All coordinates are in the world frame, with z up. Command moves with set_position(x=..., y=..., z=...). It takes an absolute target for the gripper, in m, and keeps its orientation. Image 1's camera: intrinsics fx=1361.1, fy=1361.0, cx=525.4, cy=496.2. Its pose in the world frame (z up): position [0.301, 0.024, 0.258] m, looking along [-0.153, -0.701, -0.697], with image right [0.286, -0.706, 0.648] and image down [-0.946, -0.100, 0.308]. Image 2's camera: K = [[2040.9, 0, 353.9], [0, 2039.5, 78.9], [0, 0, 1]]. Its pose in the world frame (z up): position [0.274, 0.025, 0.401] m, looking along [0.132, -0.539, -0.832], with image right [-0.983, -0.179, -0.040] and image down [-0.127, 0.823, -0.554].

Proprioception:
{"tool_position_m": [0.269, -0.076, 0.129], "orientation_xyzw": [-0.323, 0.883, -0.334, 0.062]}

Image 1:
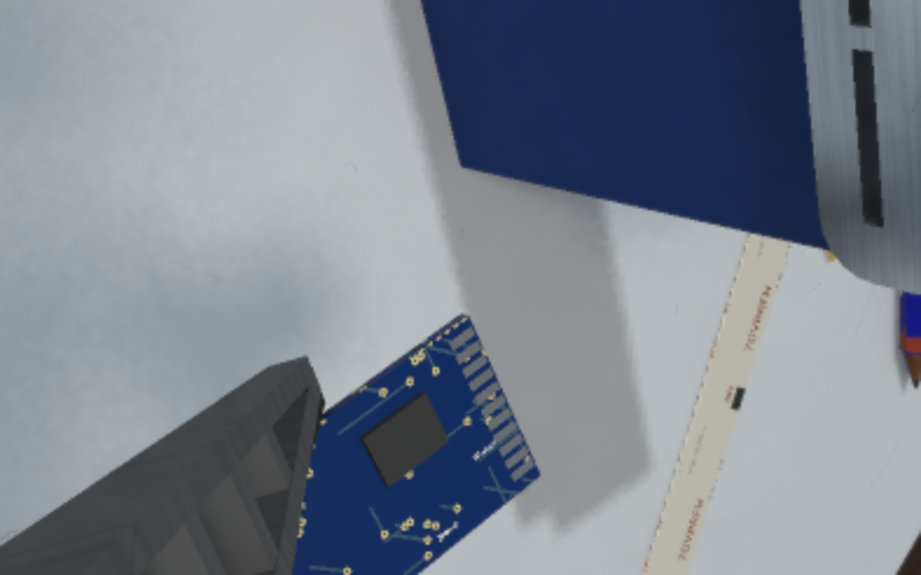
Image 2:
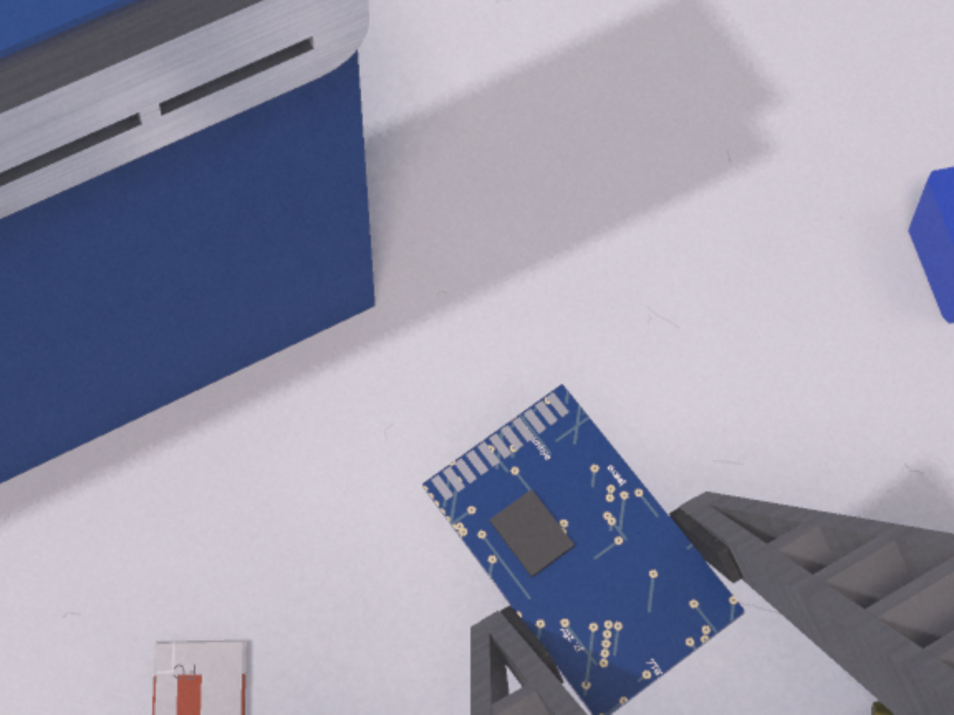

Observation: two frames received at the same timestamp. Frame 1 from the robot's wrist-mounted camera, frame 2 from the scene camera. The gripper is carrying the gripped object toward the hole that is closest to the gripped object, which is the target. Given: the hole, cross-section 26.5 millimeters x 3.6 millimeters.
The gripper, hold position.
set_position(x=0.269, y=-0.076, z=0.129)
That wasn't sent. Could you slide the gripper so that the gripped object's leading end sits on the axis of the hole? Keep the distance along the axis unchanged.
set_position(x=0.274, y=-0.072, z=0.132)
